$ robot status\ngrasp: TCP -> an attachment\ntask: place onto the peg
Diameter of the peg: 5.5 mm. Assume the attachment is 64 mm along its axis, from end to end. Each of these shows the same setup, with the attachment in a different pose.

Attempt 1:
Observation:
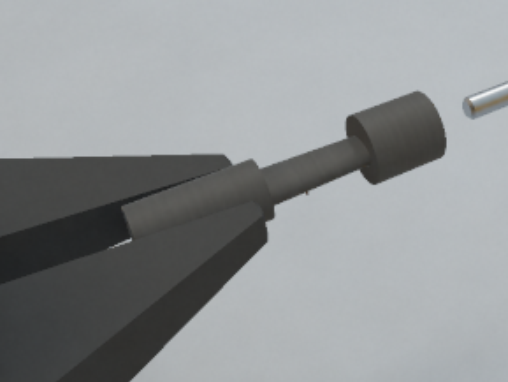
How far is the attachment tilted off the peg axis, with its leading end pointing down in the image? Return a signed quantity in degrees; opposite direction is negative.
0

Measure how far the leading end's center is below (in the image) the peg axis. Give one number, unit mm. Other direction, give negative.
0.0
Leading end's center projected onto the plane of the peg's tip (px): [466, 109]

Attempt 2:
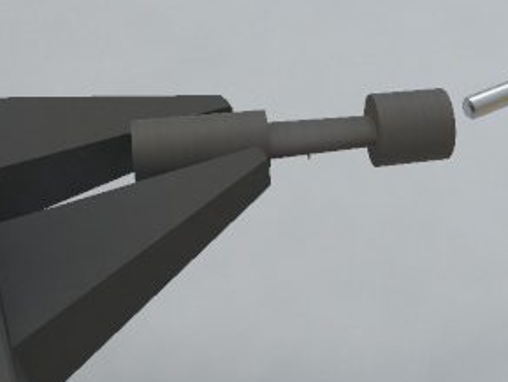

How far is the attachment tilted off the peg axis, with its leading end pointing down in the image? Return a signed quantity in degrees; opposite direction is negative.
15

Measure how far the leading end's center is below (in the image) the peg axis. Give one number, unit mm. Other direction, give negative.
1.1
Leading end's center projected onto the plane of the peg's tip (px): [470, 113]

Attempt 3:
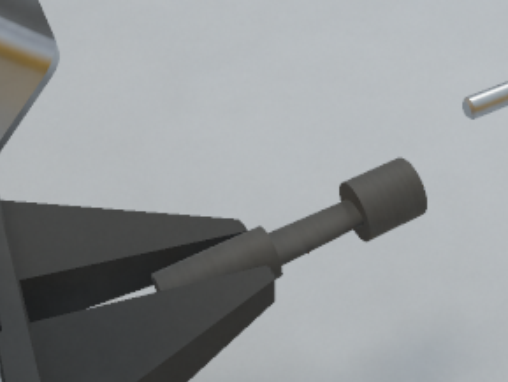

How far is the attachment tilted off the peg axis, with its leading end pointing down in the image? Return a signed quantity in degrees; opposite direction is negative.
-2

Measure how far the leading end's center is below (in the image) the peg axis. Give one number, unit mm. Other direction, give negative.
12.1
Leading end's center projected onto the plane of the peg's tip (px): [437, 174]

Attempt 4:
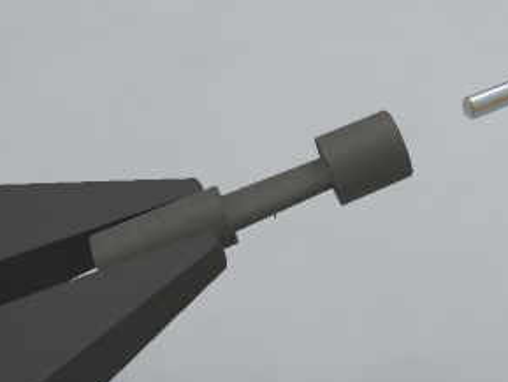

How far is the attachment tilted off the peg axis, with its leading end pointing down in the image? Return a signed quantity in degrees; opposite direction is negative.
-1

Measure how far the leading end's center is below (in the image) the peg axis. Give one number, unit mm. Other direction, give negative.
1.4
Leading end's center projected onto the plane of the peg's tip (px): [464, 116]

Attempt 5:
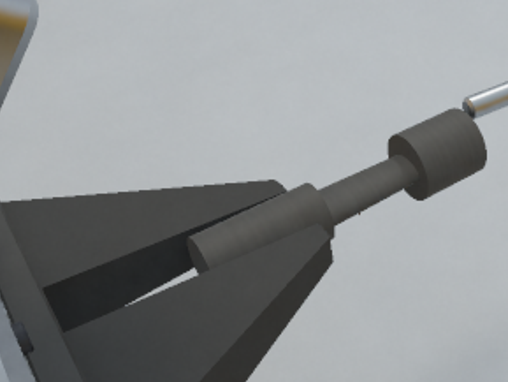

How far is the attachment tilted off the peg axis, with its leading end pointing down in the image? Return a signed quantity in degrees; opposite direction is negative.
-3

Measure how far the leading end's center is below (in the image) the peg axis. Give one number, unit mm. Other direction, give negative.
6.3
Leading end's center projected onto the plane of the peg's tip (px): [469, 137]

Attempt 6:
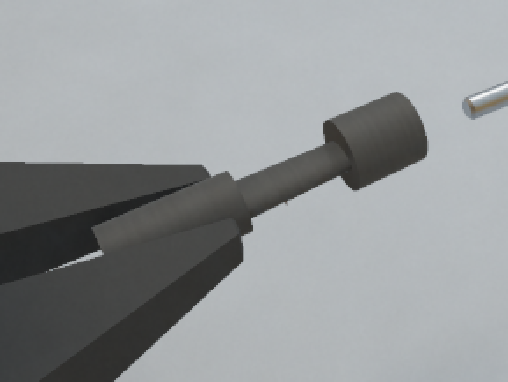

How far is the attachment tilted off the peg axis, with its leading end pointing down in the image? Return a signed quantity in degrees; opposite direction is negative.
-3

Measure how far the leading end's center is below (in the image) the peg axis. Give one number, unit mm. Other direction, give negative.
-1.3
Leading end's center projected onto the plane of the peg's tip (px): [469, 102]

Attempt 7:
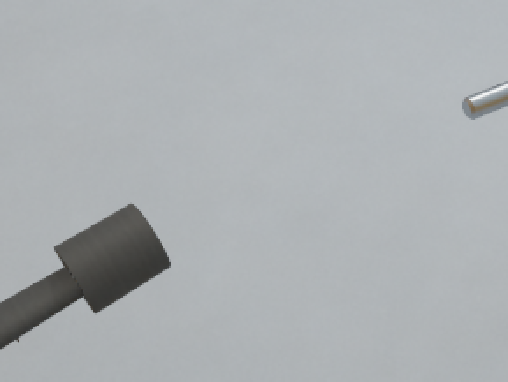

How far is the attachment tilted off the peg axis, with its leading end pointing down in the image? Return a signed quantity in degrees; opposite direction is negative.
-11

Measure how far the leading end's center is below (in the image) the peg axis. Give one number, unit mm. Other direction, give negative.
0.6
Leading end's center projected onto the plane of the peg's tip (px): [434, 124]

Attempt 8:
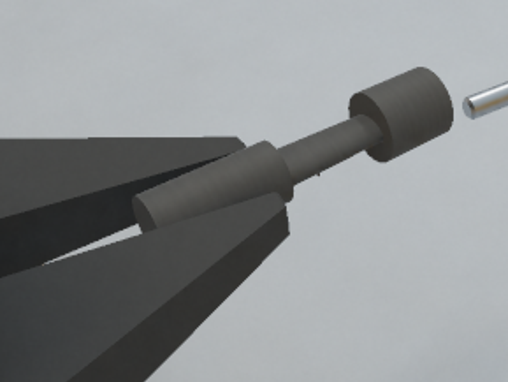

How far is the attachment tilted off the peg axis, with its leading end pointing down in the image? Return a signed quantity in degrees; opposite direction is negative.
-4

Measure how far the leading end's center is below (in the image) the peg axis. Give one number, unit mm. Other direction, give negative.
-4.8
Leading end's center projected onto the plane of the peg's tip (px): [463, 88]
